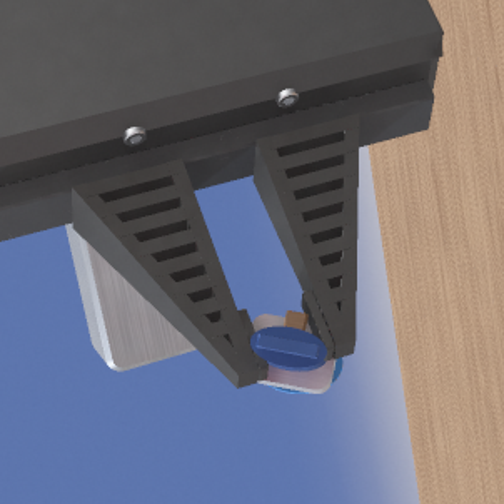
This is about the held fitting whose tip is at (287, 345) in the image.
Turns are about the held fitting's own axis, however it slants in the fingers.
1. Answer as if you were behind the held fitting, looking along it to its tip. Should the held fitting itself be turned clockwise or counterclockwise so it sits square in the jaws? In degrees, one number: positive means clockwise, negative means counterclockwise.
+28
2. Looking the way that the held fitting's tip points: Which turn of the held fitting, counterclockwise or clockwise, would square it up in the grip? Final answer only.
Clockwise
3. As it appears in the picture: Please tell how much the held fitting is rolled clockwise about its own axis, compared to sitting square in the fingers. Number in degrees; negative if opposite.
+28
